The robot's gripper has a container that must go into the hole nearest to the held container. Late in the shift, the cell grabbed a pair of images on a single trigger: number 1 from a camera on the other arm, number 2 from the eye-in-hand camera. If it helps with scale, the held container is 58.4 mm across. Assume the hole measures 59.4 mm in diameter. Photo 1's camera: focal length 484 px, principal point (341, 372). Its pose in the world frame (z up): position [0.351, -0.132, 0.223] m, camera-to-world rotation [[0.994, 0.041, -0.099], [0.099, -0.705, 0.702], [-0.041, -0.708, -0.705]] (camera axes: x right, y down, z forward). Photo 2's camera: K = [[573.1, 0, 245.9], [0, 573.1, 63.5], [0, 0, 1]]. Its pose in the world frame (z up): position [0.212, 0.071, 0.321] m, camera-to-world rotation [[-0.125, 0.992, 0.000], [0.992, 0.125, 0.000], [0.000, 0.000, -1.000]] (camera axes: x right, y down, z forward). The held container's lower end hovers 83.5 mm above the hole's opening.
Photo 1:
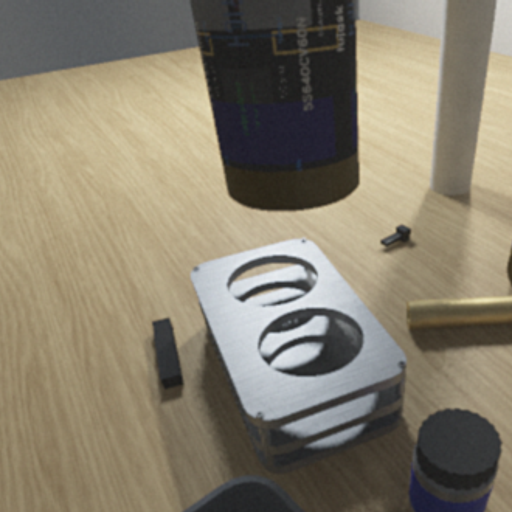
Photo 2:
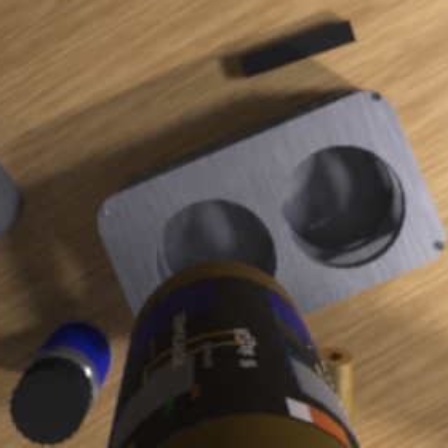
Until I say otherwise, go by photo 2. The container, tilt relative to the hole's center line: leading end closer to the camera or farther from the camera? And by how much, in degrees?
farther, 1.1°

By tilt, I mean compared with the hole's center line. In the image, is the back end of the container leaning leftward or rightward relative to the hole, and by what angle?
Rightward, 5.8°

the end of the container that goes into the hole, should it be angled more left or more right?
right

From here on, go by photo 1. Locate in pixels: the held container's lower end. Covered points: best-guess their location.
(294, 189)

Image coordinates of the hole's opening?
(310, 339)

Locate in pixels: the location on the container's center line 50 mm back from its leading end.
(280, 55)

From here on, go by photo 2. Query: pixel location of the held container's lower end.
(218, 346)

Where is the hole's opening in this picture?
(215, 261)

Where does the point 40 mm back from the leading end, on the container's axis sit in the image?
(226, 419)

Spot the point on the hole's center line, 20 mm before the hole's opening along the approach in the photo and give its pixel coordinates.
(212, 276)

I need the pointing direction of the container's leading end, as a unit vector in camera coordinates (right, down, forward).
[-0.10, 0.01, 0.99]

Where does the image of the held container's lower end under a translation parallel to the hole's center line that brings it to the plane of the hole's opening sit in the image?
(226, 260)

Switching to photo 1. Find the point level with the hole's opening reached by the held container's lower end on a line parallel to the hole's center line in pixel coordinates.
(310, 333)
